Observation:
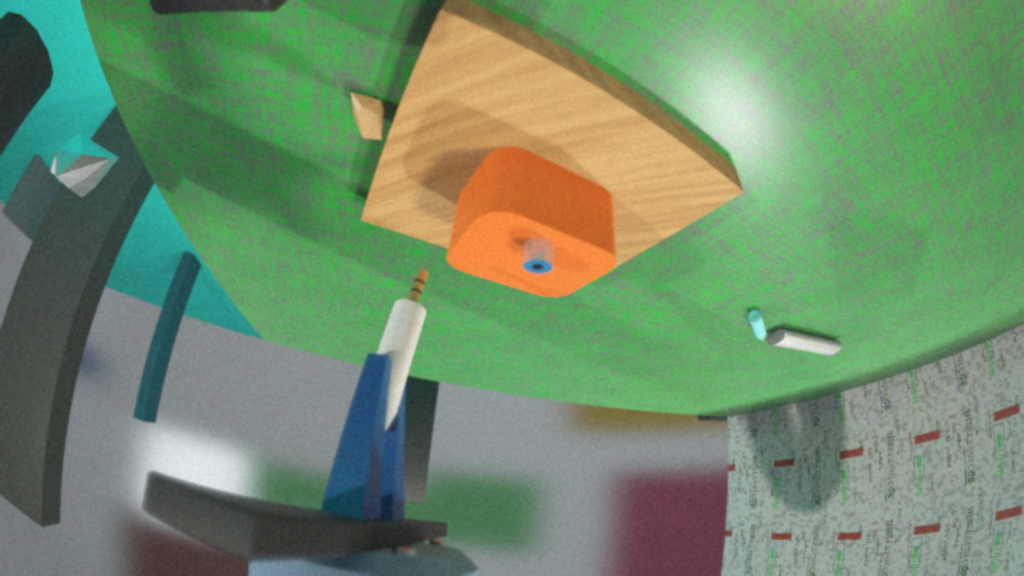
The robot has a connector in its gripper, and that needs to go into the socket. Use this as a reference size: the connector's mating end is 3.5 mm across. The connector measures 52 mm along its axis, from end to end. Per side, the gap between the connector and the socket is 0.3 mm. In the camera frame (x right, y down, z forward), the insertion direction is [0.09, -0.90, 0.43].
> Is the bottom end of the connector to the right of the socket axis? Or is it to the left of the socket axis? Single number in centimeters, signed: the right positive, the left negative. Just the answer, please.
-3.58
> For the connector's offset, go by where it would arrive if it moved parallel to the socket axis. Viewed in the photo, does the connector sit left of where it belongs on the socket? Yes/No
Yes
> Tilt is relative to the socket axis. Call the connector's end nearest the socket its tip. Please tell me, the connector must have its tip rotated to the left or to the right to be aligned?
To the left.
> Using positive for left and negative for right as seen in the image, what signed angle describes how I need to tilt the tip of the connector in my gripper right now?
5°
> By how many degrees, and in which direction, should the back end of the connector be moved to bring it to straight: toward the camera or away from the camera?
8°, away from the camera
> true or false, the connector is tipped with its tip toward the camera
false
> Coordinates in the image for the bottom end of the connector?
[423, 271]
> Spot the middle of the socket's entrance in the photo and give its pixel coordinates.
[537, 266]
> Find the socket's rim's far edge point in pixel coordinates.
[536, 269]
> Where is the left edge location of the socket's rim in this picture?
[531, 265]
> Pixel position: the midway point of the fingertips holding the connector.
[388, 365]
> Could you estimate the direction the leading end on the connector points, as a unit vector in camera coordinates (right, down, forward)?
[0.16, -0.82, 0.55]
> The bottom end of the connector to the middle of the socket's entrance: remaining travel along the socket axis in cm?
0.49 cm
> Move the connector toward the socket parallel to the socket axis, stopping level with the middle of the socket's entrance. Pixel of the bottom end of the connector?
[426, 258]
